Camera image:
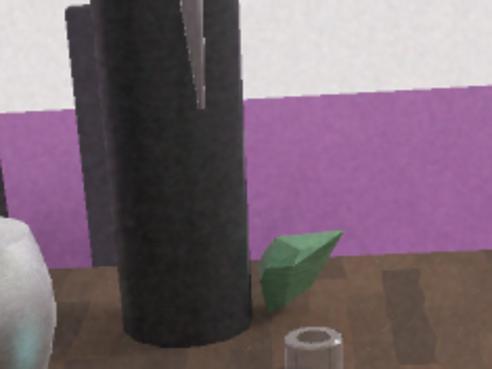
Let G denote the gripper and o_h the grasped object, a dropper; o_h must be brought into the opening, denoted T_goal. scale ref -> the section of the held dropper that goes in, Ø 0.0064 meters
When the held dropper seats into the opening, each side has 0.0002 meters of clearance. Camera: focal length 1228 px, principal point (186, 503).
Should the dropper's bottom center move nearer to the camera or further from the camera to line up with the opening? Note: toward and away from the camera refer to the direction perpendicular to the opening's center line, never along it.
nearer
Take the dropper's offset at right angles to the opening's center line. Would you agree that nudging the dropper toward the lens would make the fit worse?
No
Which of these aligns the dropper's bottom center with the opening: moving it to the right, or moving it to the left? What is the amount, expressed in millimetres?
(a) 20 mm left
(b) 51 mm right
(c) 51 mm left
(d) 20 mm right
d
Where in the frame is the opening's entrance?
(313, 336)
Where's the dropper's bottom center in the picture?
(201, 108)
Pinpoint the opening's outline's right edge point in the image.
(330, 335)
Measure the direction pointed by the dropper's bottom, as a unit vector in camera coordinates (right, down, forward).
[0.11, 0.88, 0.46]
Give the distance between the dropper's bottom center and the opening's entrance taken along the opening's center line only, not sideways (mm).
42
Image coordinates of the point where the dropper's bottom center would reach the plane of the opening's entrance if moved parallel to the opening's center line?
(214, 315)
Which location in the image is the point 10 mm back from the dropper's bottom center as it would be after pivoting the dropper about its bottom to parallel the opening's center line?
(198, 54)
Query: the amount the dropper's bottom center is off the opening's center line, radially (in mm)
25
